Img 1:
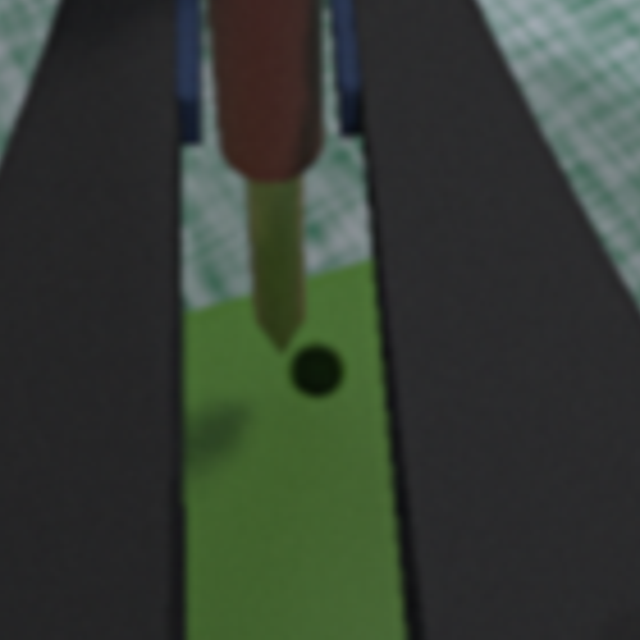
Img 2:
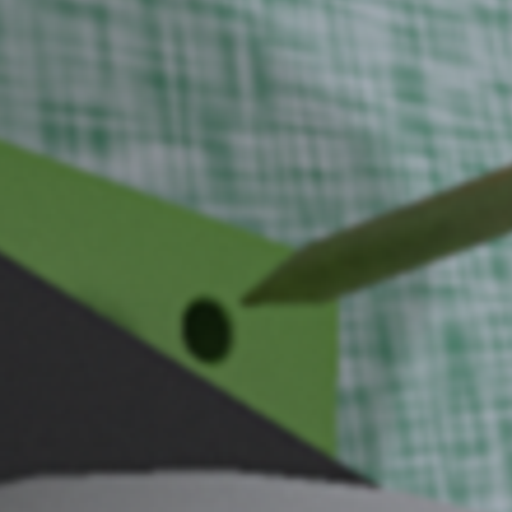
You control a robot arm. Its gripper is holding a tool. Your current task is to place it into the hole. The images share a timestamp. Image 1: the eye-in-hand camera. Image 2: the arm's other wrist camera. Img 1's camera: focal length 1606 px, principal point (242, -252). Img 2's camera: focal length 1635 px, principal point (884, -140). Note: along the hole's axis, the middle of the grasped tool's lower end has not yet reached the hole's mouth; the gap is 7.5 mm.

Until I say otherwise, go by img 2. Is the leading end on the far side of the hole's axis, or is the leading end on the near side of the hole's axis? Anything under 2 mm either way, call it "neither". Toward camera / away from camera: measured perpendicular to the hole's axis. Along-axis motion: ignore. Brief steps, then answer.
Img 2: leading end at (242, 301), hole at (208, 330)
Img 1: leading end at (281, 350), hole at (316, 369)
Let g be the gap along the axis, d the offset away from img 2's camera, and s the offset downward in img 2
s ≈ -1.2 mm
In img 2 it looks 3.1 mm out along the axis: 0.74 g + 0.68 d = 3.1
In img 1 it looks -3.4 mm across the axis (right is positive): 0.69 d + 0.72 s = -3.4
Solving: g = 7.6 mm, d = -3.7 mm
=> near side
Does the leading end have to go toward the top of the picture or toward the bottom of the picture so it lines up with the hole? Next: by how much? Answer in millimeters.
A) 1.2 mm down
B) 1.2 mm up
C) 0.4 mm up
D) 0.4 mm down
A
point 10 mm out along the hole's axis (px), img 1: (315, 321)
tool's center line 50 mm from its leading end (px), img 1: (266, 38)
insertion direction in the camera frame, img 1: [0.04, 0.74, 0.67]
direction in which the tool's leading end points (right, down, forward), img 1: [0.04, 0.74, 0.67]
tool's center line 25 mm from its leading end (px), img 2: (485, 208)
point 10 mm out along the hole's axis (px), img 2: (298, 296)
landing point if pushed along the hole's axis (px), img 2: (174, 327)
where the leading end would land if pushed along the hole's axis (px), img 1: (283, 386)
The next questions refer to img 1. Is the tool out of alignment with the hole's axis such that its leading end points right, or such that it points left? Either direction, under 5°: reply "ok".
ok
